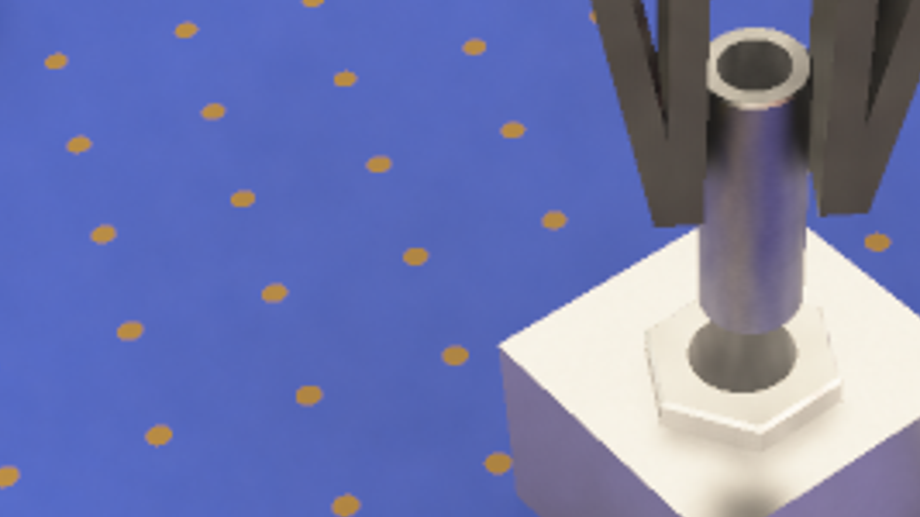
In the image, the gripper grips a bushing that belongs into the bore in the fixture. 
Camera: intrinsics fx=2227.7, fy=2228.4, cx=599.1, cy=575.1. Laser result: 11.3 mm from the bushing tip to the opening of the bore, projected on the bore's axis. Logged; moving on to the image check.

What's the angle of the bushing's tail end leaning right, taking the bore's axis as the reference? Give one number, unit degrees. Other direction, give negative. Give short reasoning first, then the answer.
Leading end at [750, 294]
20 mm back along its center line: [753, 113]
If it were straight, that would be at [752, 105]
The difference has a component of 1.5 px right
At about 13.34 px/mm, that's 1.5 / 13.34 = 0.1 mm
Its tail end leans asin(0.1 / 20) = 0° that way
Answer: 0
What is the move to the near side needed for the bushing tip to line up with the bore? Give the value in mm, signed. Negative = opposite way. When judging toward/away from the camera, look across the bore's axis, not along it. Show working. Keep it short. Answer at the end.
Leading end at [750, 294], bore at [742, 352]
Gap along the axis ≈ 11.3 mm
Pushed straight in, it lands at [749, 387]
Its miss has a component of 34.8 px to the near side
Scale that way ≈ 8.45 px/mm
Offset = 34.8 / 8.45 = 4.1 mm
Answer: -4.1
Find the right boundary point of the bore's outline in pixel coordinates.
[797, 352]
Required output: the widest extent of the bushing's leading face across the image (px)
105 px
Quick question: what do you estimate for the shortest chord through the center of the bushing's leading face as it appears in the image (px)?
78 px
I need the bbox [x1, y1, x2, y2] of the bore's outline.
[687, 313, 797, 393]
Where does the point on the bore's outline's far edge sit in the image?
[742, 313]
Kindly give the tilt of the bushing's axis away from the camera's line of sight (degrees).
42°
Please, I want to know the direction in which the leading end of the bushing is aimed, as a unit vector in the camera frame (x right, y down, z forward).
[0.04, 0.58, 0.82]
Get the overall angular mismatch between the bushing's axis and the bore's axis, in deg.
3°
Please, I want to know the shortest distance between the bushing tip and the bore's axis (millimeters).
4.2 mm
